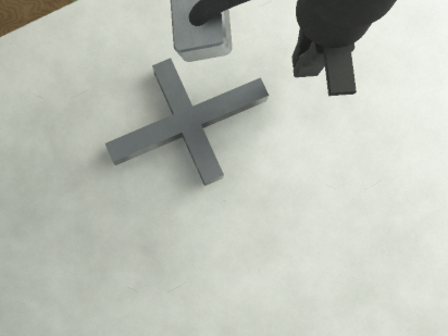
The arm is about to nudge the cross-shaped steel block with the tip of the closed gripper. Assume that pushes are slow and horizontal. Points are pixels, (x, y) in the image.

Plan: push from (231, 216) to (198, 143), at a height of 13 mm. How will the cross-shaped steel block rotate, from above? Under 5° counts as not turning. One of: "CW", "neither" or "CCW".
neither
